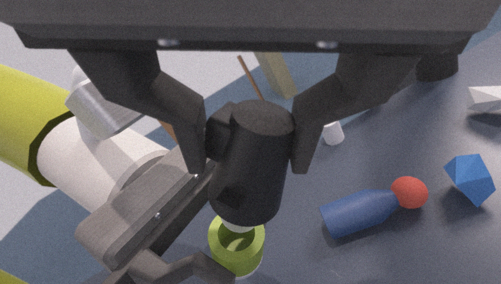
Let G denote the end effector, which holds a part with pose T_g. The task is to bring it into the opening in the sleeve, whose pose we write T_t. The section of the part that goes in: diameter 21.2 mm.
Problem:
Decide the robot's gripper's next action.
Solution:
Tilt the part's rear end 10° to the left, pivoting on its tip. Move the part 2 mm to the left and 3 mm nearer to the camera. Then push it straight in.
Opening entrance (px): (236, 232)
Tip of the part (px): (239, 215)
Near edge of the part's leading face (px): (240, 232)
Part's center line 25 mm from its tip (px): (246, 186)
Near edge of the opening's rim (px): (237, 251)
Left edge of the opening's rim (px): (217, 234)
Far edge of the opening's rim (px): (235, 215)
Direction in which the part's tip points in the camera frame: [-0.19, 0.78, 0.60]
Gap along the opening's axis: 13 mm
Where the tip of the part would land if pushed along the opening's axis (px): (239, 227)
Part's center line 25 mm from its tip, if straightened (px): (238, 187)
